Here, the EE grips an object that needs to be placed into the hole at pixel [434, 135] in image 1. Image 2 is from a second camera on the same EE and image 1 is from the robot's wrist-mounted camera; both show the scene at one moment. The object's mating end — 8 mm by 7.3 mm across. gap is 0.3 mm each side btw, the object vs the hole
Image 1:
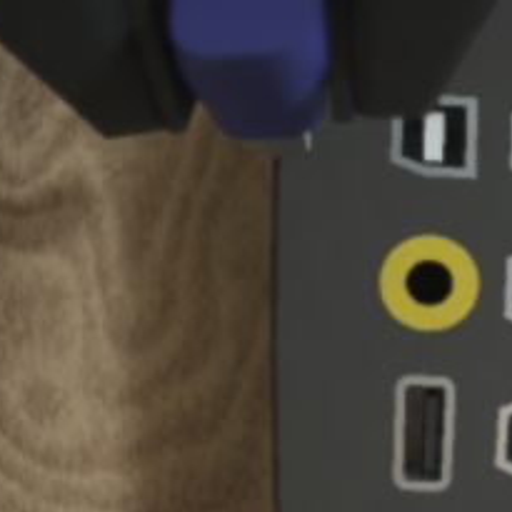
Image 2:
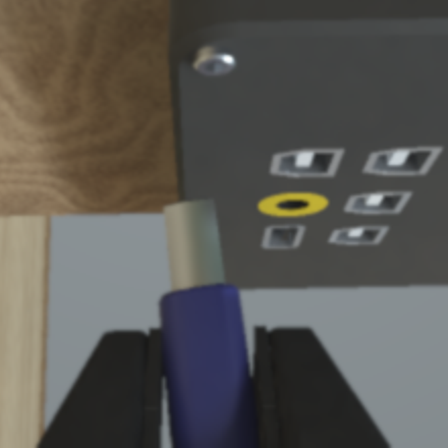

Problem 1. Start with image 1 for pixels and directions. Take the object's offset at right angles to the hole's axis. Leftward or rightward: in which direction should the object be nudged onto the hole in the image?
Rightward
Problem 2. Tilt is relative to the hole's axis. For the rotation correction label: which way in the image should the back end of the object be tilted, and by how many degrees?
Left, 6°
